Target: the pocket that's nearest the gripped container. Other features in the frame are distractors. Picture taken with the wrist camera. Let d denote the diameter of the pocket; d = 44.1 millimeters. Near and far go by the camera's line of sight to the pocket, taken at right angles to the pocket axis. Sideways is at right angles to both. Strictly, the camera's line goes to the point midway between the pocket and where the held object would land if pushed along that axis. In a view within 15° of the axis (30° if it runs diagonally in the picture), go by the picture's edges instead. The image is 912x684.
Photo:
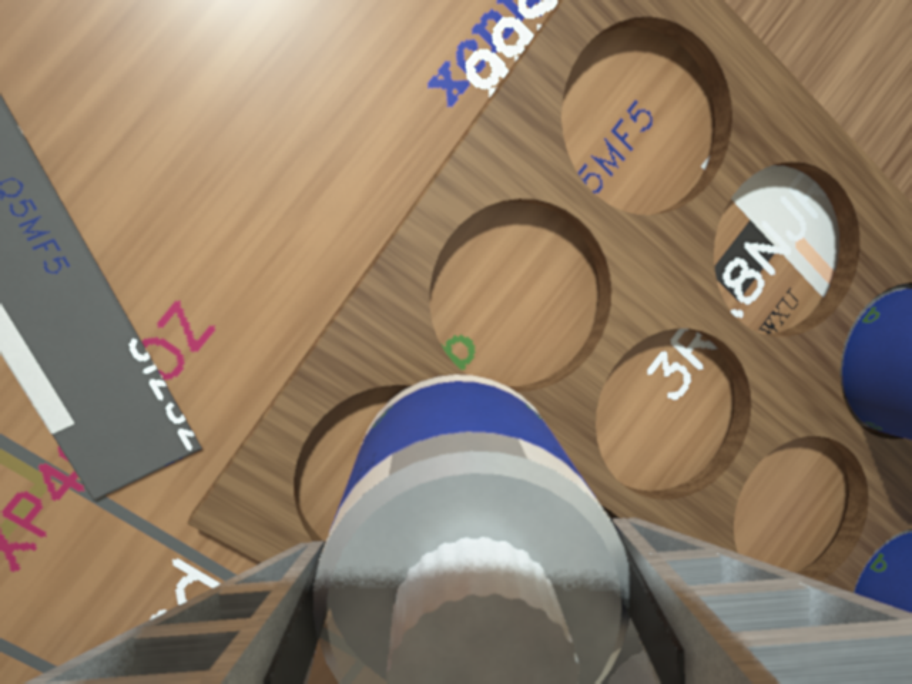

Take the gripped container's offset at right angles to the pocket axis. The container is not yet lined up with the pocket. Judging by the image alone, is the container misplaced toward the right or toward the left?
Toward the right
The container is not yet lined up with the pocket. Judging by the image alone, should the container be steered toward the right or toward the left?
Toward the left
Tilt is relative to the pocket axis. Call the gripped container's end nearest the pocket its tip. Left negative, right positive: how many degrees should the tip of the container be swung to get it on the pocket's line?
-11°
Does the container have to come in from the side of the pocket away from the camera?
No
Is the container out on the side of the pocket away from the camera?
No
